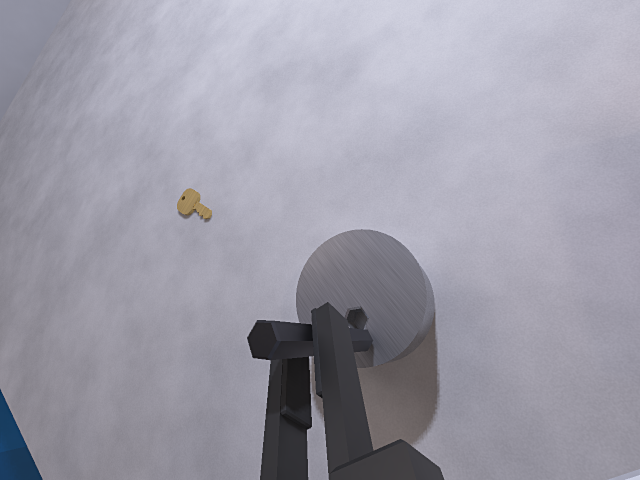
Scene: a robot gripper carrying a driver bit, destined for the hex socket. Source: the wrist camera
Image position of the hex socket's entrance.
(355, 319)
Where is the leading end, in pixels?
(362, 339)
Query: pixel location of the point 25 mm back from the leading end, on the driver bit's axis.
(337, 339)
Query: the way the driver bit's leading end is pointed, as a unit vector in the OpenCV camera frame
[0.45, 0.29, 0.84]
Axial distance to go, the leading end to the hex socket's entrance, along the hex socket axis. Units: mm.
1.3 mm
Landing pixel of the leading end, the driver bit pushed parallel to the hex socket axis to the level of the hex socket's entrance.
(363, 339)
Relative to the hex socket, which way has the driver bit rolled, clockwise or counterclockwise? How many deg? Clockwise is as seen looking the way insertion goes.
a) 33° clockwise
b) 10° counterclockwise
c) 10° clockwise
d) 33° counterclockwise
c
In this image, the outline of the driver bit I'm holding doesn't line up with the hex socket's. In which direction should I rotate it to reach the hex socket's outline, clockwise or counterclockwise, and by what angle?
Counterclockwise, 10°.
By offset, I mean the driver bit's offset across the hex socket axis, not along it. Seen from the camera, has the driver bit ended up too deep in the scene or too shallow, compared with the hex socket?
Too shallow
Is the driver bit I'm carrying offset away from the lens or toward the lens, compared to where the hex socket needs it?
It's offset toward the lens.
